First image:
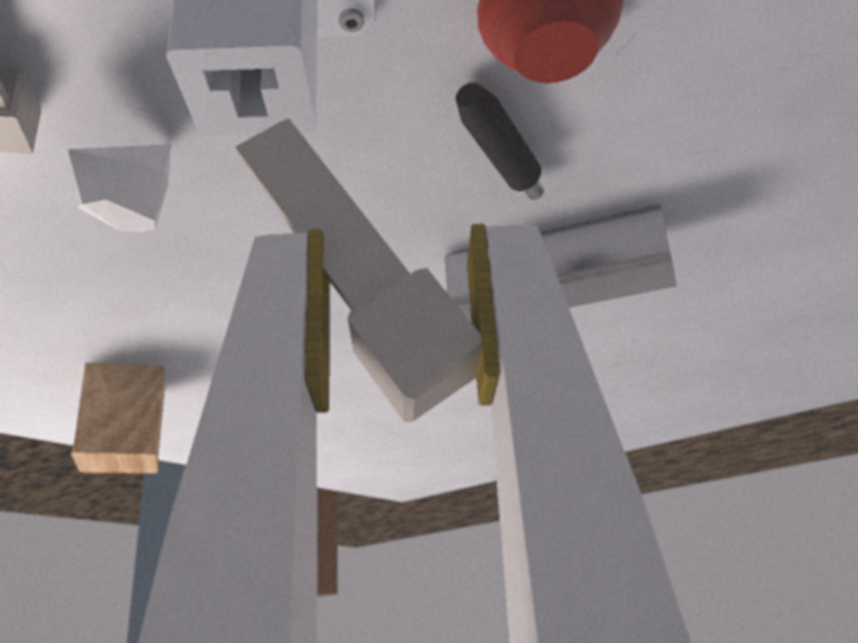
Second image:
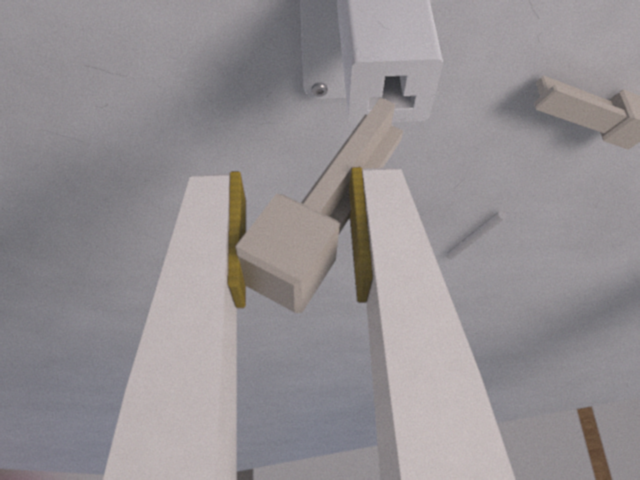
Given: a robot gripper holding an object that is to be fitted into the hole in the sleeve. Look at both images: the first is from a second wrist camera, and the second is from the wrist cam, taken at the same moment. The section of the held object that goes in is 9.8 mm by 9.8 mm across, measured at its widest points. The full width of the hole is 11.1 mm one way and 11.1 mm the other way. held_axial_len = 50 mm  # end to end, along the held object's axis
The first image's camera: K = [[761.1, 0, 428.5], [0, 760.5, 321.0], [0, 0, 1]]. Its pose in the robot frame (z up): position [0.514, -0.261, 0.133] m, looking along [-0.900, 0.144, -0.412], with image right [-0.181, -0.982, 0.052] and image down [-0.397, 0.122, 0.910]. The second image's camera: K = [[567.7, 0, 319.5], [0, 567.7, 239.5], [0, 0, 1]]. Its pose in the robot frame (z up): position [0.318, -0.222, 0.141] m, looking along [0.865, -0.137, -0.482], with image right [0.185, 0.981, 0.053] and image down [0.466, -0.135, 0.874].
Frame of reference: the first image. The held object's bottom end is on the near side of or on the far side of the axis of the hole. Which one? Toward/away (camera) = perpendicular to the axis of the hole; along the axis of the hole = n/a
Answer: Far side
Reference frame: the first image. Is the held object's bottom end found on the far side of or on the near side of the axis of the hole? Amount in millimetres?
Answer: 2 mm to the far side
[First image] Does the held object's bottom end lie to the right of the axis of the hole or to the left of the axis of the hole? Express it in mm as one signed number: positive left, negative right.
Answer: -3
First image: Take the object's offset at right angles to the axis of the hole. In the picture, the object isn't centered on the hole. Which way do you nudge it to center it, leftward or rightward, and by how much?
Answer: Leftward, 3 mm
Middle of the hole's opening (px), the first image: (246, 94)
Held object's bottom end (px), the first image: (265, 148)
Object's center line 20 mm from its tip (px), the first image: (332, 237)
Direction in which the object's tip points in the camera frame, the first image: [-0.58, -0.76, 0.29]
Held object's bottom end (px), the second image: (386, 114)
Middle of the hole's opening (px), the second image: (393, 93)
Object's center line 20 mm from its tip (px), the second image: (344, 175)
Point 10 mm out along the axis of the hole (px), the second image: (398, 126)
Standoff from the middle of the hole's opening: 9 mm
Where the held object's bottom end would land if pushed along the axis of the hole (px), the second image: (382, 85)
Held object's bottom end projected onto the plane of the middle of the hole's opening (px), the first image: (267, 104)
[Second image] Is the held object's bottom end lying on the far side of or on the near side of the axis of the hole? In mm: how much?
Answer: 3 mm to the near side
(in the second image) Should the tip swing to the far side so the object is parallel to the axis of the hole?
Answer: No
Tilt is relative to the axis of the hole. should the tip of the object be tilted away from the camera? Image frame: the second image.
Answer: no
